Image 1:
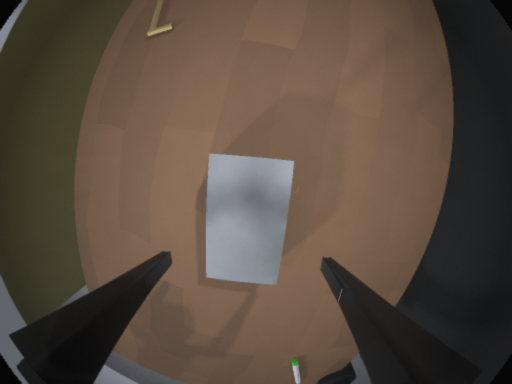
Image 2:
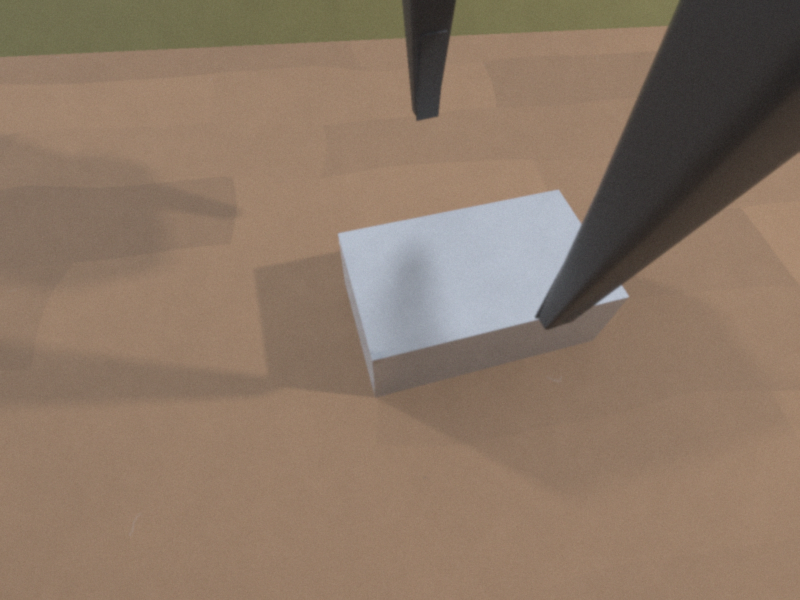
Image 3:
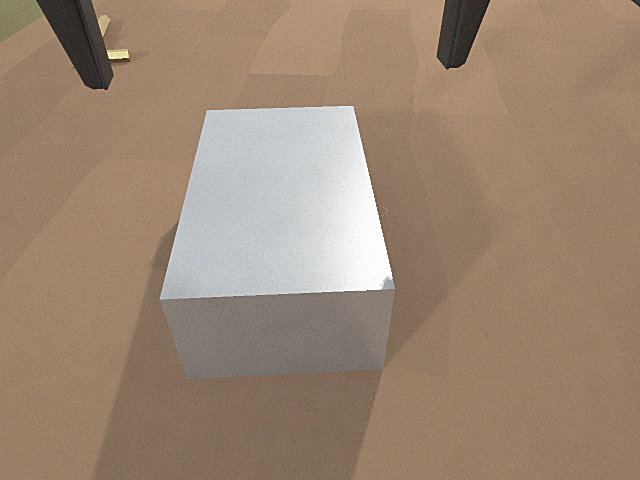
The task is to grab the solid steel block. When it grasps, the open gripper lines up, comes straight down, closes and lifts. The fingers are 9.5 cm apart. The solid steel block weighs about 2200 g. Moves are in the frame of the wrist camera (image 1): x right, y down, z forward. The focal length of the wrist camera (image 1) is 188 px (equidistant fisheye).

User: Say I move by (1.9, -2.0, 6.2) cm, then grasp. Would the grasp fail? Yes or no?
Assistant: Yes

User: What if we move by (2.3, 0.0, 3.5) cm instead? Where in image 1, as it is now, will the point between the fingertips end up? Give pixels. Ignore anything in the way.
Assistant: (275, 246)

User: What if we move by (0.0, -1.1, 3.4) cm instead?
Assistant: (247, 233)
